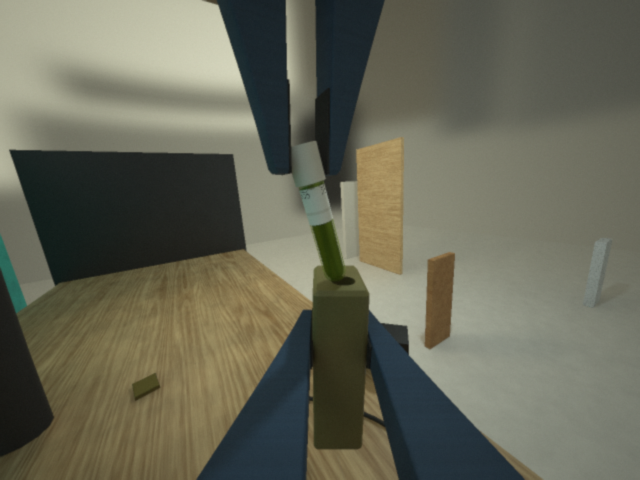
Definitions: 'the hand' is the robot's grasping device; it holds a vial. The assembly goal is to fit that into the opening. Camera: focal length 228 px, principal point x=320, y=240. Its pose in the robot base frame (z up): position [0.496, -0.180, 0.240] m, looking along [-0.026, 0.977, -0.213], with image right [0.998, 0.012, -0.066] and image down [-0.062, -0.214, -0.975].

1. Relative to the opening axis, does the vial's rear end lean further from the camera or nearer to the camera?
Nearer
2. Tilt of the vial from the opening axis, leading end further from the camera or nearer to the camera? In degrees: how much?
Further, 9°
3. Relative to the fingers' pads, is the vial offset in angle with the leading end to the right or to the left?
Right
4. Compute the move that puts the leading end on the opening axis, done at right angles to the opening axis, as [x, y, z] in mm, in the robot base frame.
[2.4, 0.0, -0.2]
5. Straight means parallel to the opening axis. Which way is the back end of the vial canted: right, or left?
It's canted left.
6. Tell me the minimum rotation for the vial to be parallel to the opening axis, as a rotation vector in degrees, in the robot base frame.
[-8, 15, 0]
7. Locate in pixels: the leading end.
x=337, y=279
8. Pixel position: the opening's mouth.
x=343, y=280
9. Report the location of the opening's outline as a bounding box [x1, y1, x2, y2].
[330, 276, 355, 285]
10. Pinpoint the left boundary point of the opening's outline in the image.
x=330, y=280
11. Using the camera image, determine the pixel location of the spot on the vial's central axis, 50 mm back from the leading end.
x=300, y=146
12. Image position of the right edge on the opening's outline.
x=355, y=281
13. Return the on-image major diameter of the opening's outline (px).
25 px
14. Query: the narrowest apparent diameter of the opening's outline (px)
9 px
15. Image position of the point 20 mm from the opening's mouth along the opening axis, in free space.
x=344, y=230
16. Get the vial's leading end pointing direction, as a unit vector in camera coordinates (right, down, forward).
[0.26, 0.91, 0.33]
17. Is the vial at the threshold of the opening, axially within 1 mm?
Yes
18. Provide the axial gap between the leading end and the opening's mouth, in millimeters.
0.4 mm
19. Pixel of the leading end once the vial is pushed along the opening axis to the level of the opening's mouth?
x=337, y=280
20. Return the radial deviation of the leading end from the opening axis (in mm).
2.4 mm
